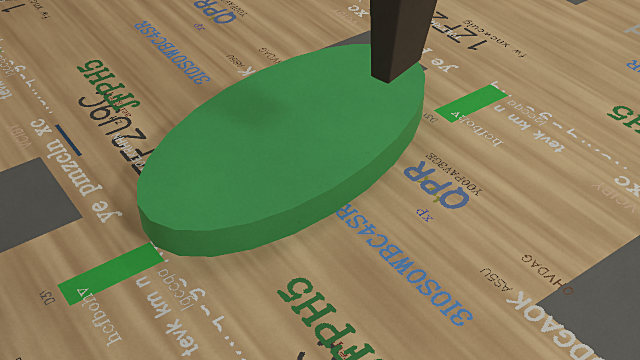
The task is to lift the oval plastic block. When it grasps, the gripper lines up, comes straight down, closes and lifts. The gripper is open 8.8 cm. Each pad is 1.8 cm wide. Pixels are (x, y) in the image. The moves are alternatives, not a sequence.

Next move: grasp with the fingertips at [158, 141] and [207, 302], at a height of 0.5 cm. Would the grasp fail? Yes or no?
Yes

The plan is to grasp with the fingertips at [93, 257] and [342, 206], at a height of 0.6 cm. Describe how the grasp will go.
A finger hits the oval plastic block on the way in.

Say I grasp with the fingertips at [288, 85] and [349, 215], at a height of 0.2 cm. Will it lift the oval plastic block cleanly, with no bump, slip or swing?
No

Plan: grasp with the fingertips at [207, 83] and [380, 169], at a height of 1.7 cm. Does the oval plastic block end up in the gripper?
No

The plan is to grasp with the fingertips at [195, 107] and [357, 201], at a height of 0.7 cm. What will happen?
It's held firmly, and lifts cleanly.

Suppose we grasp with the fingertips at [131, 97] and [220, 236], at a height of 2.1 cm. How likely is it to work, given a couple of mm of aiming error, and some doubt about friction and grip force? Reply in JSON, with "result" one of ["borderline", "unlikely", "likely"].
{"result": "unlikely"}

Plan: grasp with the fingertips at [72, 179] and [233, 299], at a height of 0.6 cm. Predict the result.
It slips out as the fingers close.

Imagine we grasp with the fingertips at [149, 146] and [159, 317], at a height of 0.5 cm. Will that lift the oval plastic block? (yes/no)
no

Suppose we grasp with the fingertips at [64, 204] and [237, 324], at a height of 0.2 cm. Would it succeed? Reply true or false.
false
